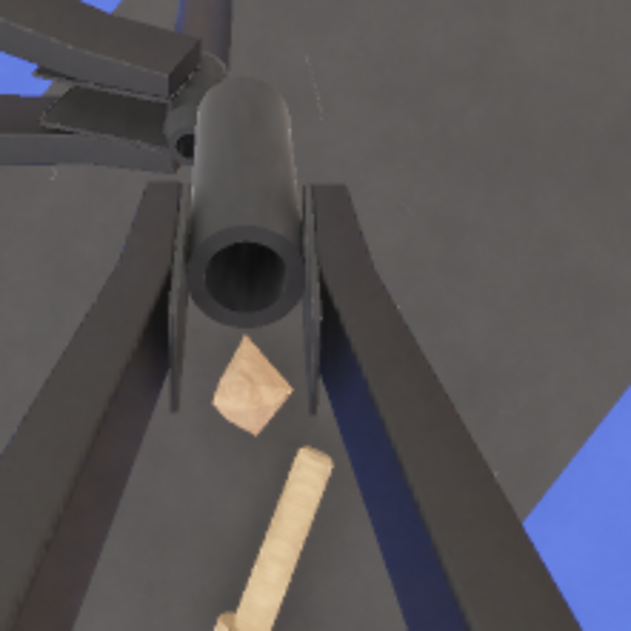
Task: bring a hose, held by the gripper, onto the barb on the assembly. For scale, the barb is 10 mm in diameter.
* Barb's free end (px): (190, 146)
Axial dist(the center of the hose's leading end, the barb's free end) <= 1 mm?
Yes
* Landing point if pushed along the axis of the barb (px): (243, 115)
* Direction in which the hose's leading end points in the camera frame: [0.01, -0.37, 0.93]
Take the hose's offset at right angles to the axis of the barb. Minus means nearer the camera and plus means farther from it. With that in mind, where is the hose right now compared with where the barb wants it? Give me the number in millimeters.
-7 mm
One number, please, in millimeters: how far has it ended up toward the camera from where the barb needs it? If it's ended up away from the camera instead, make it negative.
+7 mm
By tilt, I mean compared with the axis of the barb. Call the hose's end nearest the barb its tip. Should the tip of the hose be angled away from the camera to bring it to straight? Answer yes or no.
no
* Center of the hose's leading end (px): (242, 118)
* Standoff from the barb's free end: 1 mm
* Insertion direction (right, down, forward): [0.03, -0.46, 0.88]
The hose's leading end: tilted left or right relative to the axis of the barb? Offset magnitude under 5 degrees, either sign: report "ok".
ok
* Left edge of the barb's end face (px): (167, 144)
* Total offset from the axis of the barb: 11 mm
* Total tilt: 6.1 degrees
